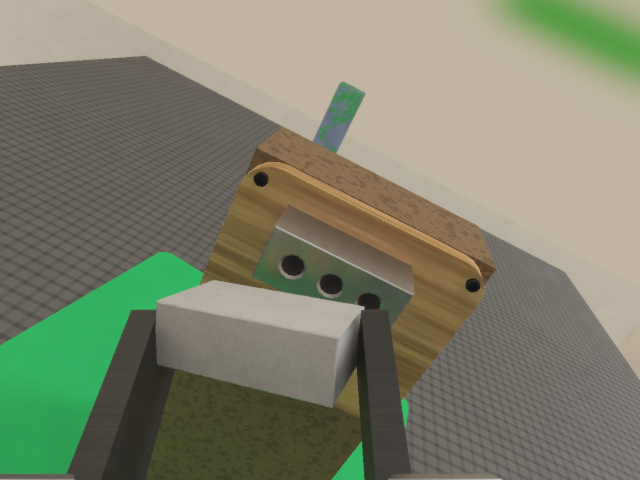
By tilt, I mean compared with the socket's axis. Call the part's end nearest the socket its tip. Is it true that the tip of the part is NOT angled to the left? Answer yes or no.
yes

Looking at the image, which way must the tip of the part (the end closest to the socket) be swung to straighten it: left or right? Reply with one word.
left

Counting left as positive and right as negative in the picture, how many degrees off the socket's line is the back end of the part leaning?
13°

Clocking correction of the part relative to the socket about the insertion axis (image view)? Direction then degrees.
CW 24 deg

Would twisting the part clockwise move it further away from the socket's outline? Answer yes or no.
No

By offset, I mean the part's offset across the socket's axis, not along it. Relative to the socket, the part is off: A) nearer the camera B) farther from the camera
B

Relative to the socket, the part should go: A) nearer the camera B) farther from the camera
A

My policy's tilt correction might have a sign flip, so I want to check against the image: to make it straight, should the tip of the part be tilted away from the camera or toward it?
The tip should be tilted toward the camera.

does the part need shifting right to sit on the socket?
yes

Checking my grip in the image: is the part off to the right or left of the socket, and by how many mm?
Left, 5 mm
